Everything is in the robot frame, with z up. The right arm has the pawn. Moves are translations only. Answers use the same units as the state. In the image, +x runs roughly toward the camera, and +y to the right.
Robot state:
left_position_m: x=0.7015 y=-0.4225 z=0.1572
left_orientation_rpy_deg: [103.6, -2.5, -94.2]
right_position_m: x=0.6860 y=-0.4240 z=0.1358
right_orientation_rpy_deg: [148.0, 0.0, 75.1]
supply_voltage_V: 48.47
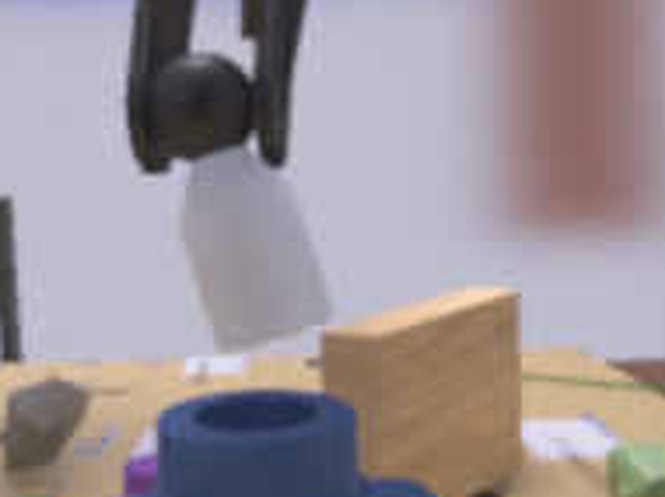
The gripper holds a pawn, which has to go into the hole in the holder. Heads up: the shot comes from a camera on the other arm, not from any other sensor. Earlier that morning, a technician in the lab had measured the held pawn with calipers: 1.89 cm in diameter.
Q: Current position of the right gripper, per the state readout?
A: x=0.6860 y=-0.4240 z=0.1358

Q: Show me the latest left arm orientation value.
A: [103.6, -2.5, -94.2]
